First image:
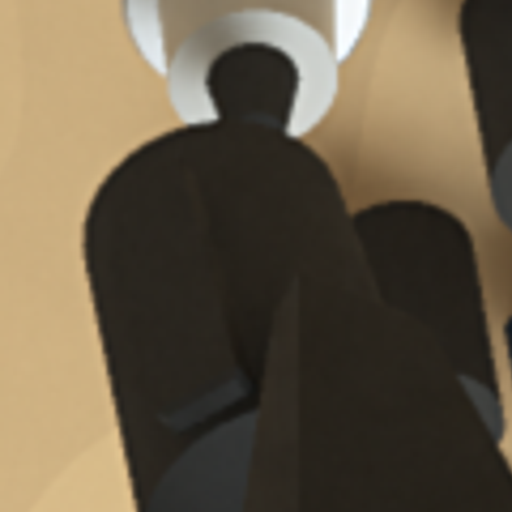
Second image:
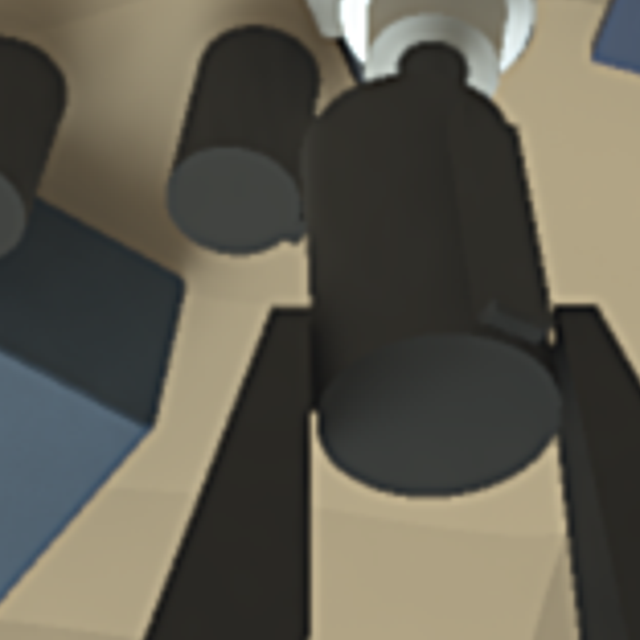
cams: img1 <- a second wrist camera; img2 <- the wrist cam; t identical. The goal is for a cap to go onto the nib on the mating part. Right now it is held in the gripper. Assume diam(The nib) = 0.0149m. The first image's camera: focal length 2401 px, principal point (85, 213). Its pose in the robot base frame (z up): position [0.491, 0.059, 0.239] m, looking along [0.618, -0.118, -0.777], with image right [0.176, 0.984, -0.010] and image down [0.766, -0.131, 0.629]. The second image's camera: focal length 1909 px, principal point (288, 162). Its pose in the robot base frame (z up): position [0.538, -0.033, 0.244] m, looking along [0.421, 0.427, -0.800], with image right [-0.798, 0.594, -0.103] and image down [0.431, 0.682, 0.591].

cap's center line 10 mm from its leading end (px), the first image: (236, 311)
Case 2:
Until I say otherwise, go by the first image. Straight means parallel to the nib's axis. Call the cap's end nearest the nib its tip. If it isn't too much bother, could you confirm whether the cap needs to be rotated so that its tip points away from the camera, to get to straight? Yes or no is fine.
No
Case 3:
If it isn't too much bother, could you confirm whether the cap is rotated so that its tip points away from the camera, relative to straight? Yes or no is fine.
Yes
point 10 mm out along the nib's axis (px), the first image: (263, 218)
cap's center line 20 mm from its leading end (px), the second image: (425, 309)
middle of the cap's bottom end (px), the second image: (407, 153)
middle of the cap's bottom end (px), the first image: (213, 230)
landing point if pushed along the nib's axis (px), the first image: (208, 135)
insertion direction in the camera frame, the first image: [0.01, -0.63, 0.78]
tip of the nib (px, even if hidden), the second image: (428, 112)
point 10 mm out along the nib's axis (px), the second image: (424, 173)
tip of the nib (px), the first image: (256, 136)
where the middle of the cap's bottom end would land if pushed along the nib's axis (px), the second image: (413, 82)
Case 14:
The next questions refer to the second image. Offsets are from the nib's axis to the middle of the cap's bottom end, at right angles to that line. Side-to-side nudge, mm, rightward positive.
1.7 mm
